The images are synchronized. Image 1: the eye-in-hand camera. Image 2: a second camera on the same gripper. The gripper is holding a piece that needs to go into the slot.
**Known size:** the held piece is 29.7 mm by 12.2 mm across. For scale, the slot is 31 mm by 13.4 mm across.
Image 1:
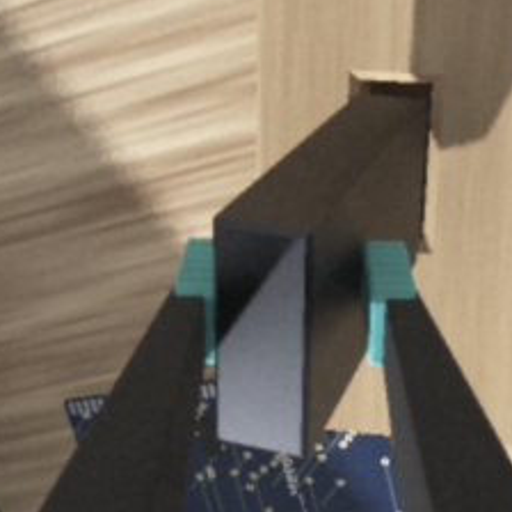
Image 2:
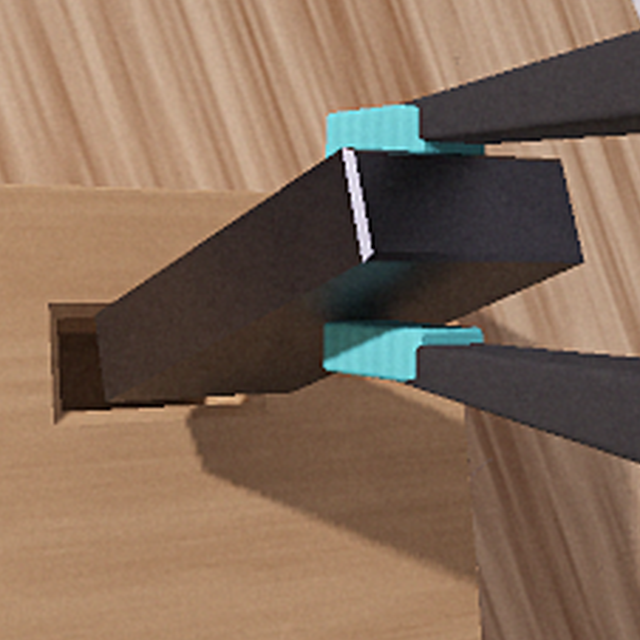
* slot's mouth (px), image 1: [391, 164]
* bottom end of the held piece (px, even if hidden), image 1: [389, 177]
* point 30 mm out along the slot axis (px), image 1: [381, 224]
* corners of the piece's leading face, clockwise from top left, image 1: [363, 97], [423, 103], [414, 254], [357, 246]
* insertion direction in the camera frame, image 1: [0.13, -0.32, 0.94]
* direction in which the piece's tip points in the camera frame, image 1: [0.31, -0.30, 0.90]
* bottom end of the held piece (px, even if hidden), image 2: [193, 356]
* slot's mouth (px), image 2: [161, 360]
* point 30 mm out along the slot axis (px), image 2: [268, 345]
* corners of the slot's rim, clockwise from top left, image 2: [62, 316], [249, 313], [255, 401], [66, 412]
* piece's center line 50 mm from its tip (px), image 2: [397, 245]
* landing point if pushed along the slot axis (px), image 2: [165, 360]
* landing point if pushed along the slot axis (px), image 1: [391, 162]

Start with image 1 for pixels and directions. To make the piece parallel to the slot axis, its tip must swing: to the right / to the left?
left
